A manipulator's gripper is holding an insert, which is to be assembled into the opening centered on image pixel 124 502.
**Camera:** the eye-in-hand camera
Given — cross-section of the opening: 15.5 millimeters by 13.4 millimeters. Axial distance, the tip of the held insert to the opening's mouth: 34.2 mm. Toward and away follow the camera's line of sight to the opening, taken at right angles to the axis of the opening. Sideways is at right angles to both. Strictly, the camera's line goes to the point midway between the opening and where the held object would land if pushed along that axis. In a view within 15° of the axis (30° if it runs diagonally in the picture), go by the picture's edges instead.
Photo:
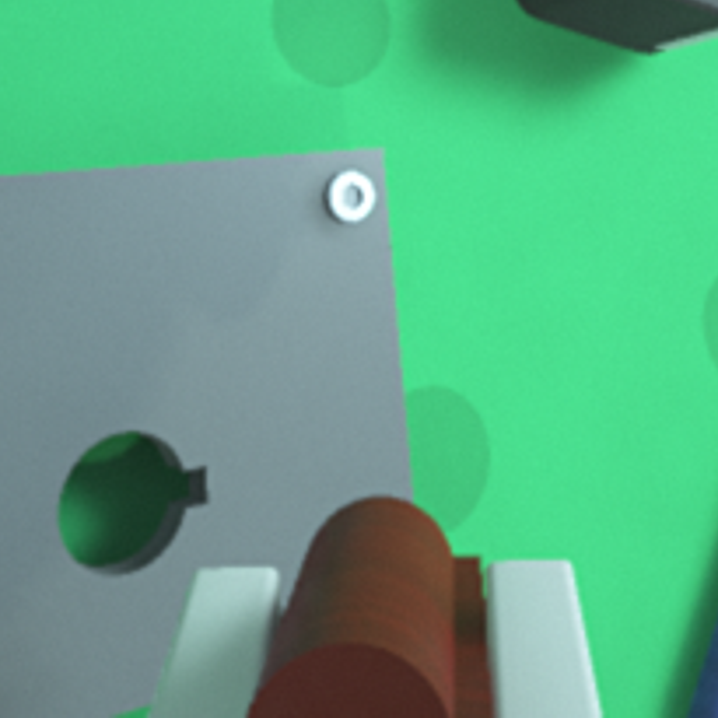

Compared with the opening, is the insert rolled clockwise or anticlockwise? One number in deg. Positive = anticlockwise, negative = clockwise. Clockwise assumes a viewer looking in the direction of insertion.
-4

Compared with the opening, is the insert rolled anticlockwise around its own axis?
No

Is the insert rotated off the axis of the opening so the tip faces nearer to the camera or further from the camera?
Further

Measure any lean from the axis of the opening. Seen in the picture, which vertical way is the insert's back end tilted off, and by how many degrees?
Down, 17°

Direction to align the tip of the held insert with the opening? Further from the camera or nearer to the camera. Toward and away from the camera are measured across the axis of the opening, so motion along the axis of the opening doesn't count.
Nearer

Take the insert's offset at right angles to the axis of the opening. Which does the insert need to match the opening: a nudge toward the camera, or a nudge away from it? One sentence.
It needs a nudge toward the camera.

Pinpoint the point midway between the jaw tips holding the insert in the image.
x=383, y=619

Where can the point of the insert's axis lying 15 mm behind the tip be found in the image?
x=367, y=646

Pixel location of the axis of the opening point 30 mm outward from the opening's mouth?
x=230, y=546

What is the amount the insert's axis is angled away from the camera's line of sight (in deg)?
17

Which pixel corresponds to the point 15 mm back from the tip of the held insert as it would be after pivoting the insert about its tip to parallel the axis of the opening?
x=470, y=613

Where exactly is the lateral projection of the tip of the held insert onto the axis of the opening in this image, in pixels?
x=248, y=553

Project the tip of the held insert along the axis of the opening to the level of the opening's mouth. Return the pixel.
x=232, y=524
